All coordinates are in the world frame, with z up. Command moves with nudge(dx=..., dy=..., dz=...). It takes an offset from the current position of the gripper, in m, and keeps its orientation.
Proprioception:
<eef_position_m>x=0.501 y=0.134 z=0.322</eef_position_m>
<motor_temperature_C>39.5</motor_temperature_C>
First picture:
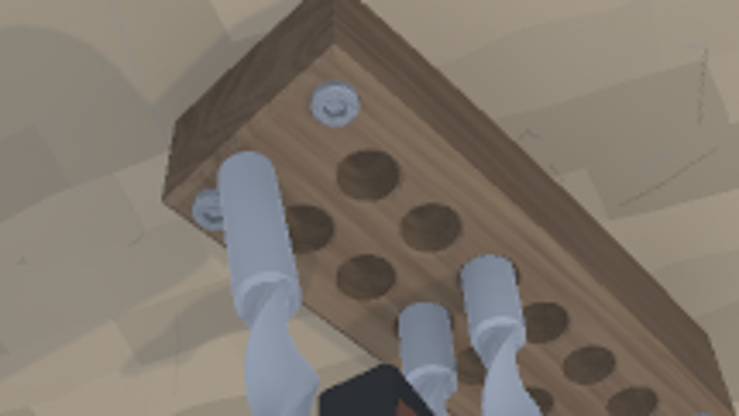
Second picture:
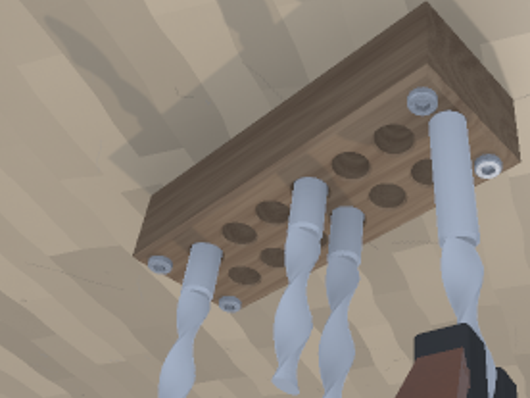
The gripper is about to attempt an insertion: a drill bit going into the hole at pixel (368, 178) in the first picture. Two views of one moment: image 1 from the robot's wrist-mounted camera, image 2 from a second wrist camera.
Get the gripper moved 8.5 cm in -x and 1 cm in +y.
nudge(dx=-0.085, dy=0.010, dz=0.000)

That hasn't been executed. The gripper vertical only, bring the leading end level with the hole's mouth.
nudge(dx=0.000, dy=0.000, dz=-0.001)
